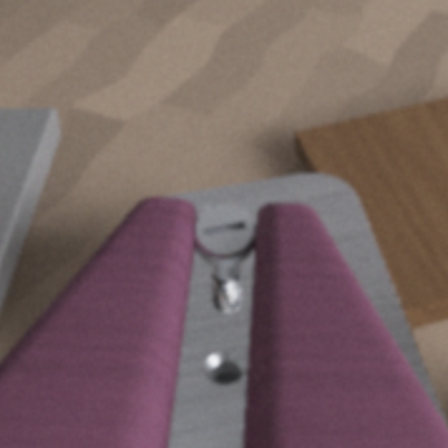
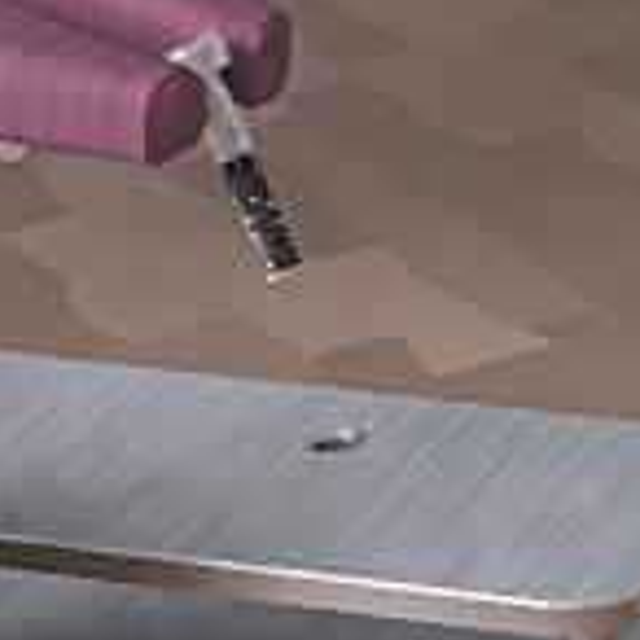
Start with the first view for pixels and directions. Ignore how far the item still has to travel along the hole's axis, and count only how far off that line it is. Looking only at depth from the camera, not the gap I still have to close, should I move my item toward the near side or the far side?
Toward the far side.
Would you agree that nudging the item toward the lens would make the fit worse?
Yes
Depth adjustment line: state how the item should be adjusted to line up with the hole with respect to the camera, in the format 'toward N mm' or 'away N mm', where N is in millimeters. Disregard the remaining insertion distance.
away 4 mm
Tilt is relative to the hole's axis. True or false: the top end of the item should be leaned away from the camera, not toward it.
True
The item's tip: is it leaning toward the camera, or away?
away
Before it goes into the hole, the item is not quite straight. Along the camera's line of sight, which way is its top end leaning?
Toward the camera
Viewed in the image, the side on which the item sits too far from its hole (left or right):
Right
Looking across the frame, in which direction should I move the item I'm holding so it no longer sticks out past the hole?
To the left.
